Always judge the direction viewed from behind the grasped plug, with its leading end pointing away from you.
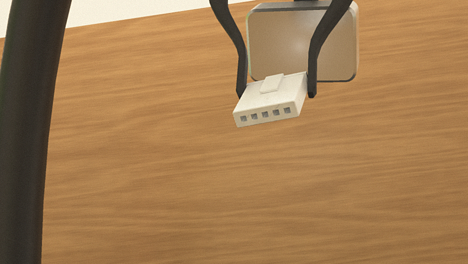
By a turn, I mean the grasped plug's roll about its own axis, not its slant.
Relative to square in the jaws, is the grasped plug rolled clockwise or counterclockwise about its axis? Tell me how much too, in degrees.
clockwise, 10 degrees
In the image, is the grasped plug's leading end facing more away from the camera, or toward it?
toward
